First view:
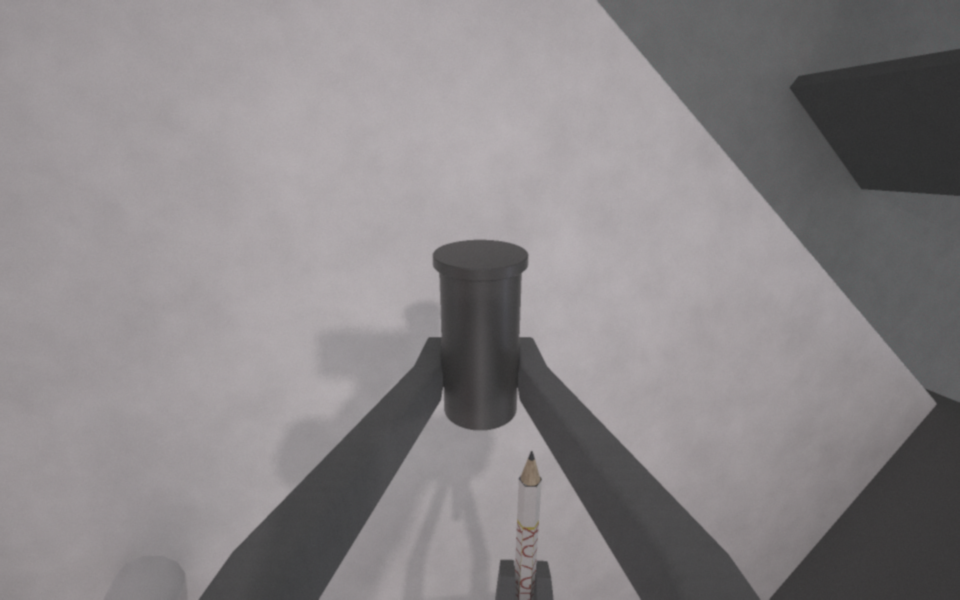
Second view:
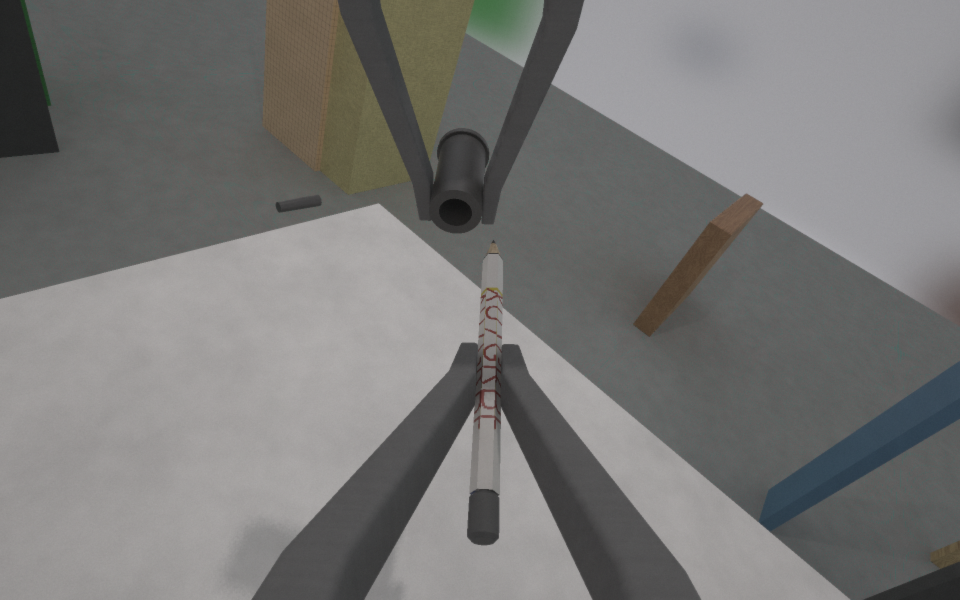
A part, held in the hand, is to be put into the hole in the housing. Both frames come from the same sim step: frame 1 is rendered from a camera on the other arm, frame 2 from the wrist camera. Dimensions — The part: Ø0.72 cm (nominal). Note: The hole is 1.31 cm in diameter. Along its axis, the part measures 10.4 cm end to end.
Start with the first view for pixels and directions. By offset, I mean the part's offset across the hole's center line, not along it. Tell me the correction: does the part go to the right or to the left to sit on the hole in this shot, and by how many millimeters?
To the left, 15.5 millimeters

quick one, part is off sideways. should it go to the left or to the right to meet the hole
to the left
